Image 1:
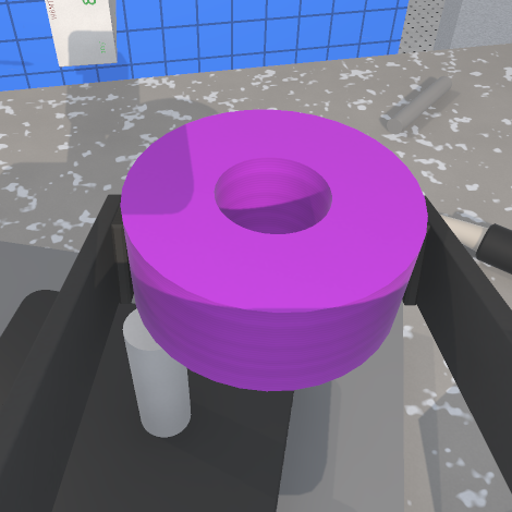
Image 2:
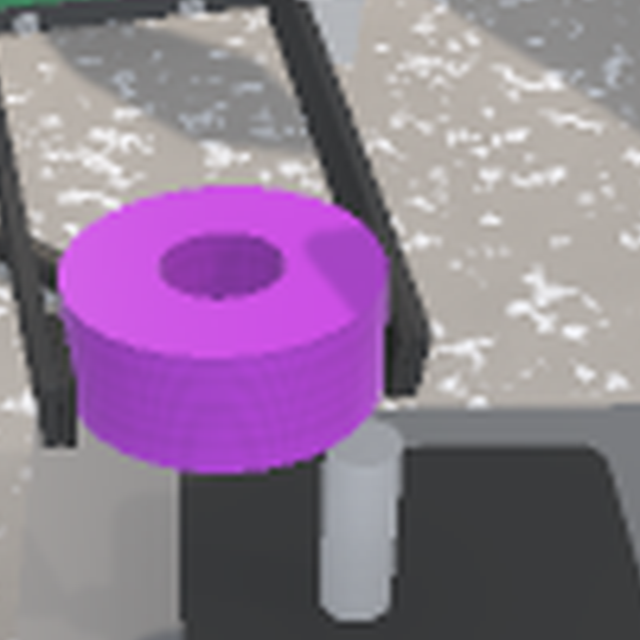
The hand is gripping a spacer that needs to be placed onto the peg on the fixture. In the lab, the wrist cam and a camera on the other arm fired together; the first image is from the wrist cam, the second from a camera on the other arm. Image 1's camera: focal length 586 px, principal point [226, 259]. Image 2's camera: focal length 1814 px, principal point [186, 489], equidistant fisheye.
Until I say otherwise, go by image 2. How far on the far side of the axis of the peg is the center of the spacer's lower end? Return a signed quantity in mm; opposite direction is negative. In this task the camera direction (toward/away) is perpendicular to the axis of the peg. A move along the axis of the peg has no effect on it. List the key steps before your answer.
Image 2: lower end at [226, 377], peg at [363, 442]
Image 1: lower end at [265, 276], peg at [153, 326]
Let g be the gap along the axis, d the offset away from image 2's camera, and s the offset to the right in image 2
s ≈ -22.8 mm
In image 2 it looks 9.1 mm out along the axis: 0.78 g + 0.63 d + 0.03 s = 9.1
In image 1 it looks 6.0 mm out along the axis: 0.64 g - 0.68 d + 0.36 s = 6.0
Solving: g = 16.7 mm, d = -5.2 mm
So: -5.2
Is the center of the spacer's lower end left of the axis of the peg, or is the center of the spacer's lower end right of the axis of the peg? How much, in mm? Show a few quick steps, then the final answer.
Lower end at [226, 377], peg at [363, 442]
Gap along the axis ≈ 16.7 mm
Pushed straight on, it lands at [226, 458]
Its miss has a component of 136.7 px left
Scale that way ≈ 5.99 px/mm
Offset = 136.7 / 5.99 = 22.8 mm
So: Left, 22.8 mm
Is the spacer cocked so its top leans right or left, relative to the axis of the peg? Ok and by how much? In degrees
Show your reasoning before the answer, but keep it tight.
Lower end at [226, 377]
20 mm back along its center line: [222, 270]
If it were straight, that would be at [226, 273]
The difference has a component of 4.0 px left
At about 6.5 px/mm, that's 4.0 / 6.5 = 0.6 mm
Its top leans asin(0.6 / 20) = 2° that way, so its lower end points right
So: Left, 2°
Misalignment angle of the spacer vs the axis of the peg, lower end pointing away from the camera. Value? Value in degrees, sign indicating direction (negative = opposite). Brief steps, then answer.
If it were straight, the spacer would be seen about 53° from end-on
It's seen about 55° from end-on
Its top leans 55 - 53 = 2° away from the camera, so its lower end points toward the camera
So: -2
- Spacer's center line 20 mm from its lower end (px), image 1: [272, 198]
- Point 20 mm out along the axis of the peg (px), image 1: [143, 260]
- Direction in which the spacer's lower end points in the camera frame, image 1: [-0.02, 0.68, 0.73]
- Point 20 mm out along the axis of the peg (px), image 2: [369, 345]
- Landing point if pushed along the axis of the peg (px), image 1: [261, 331]
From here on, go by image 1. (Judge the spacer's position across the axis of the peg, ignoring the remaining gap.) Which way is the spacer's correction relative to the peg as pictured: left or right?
Left
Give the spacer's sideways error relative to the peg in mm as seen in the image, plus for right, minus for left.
+23.3 mm
